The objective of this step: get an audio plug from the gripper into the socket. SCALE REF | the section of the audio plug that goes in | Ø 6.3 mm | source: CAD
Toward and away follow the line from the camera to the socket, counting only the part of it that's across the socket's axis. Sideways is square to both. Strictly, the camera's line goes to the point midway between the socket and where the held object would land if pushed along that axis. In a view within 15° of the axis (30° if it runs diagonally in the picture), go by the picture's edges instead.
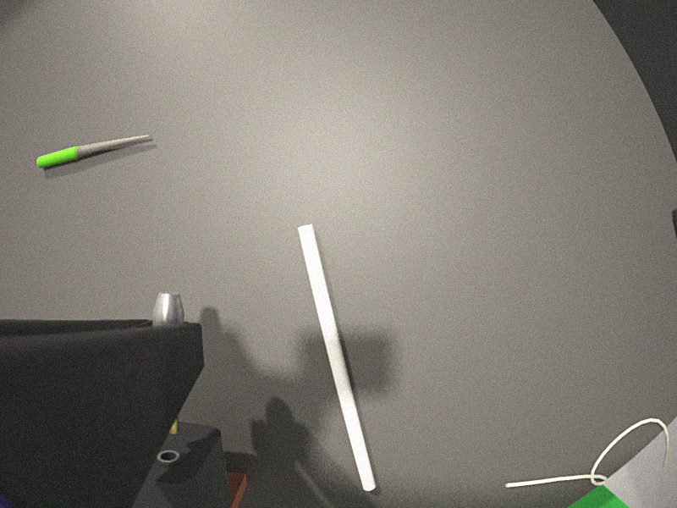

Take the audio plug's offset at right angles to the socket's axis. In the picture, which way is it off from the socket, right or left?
right
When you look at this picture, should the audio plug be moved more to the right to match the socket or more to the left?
left
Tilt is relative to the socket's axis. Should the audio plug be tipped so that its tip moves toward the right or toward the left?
Its tip should move toward the right.
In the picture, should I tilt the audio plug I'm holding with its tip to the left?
No
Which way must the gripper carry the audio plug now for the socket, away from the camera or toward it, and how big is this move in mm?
Toward the camera, 5.4 mm.
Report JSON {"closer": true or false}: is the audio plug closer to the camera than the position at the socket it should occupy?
{"closer": false}
